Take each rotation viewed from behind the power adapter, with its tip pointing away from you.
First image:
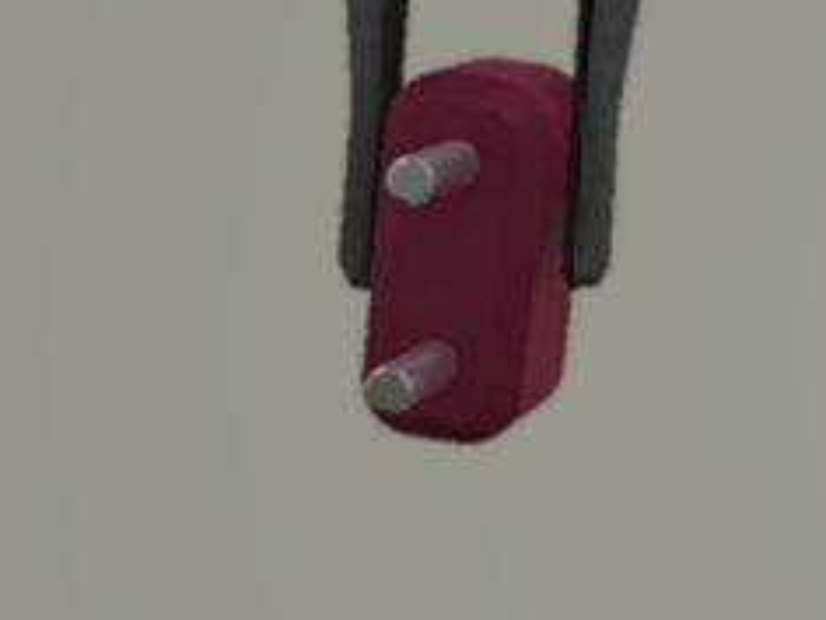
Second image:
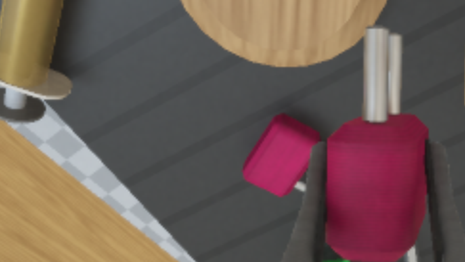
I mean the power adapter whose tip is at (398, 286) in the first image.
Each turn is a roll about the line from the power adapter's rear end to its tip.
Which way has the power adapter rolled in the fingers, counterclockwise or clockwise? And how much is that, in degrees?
Counterclockwise, 9 degrees
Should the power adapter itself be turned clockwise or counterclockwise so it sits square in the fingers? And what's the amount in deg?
Clockwise, 9 degrees
